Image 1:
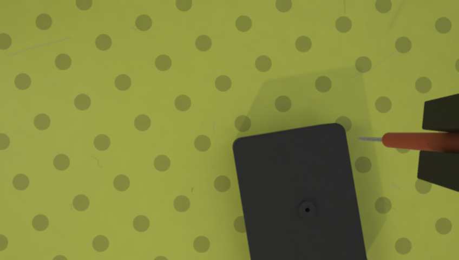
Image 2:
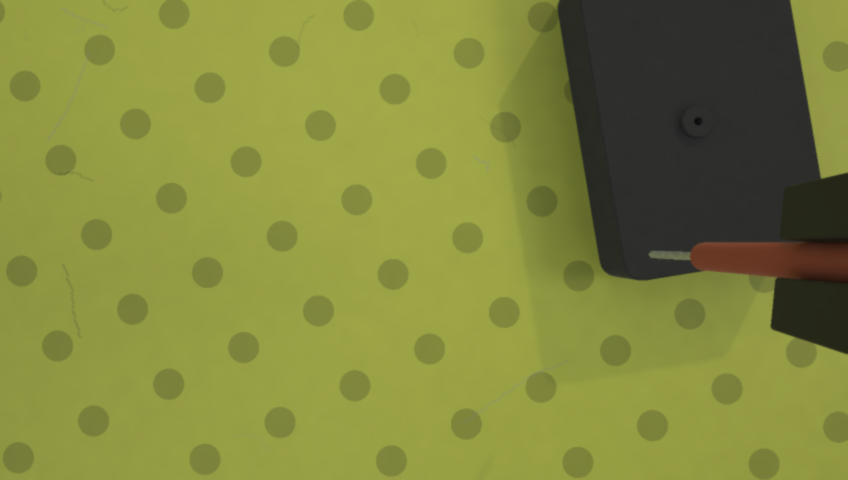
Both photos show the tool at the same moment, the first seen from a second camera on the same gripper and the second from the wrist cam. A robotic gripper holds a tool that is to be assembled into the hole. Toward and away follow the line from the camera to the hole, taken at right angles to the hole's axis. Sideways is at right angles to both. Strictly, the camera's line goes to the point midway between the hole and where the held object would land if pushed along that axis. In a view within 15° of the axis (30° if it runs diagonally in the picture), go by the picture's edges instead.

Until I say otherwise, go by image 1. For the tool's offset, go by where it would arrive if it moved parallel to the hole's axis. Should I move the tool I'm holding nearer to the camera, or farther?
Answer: I should move it nearer.
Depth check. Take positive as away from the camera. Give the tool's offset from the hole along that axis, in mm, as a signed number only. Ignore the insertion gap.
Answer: +4.6
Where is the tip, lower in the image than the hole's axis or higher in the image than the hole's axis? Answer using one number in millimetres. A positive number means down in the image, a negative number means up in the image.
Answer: -43.8
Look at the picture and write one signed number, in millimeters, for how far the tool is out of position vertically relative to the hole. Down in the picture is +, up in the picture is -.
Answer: -43.8 mm
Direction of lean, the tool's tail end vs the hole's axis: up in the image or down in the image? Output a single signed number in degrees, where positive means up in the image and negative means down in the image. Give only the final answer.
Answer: 0
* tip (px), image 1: (358, 138)
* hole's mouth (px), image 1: (307, 210)
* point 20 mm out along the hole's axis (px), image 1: (317, 219)
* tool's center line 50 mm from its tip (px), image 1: (412, 141)
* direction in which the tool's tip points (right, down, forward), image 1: [0.00, 0.02, 1.00]
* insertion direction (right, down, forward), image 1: [0.00, 0.02, 1.00]
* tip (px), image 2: (649, 254)
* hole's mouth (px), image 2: (698, 121)
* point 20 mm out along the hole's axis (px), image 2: (731, 106)
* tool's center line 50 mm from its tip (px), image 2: (744, 258)
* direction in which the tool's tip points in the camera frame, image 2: [0.00, 0.02, 1.00]
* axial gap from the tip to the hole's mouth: 17.1 mm
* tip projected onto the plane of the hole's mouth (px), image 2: (627, 253)
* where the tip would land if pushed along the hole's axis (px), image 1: (346, 137)
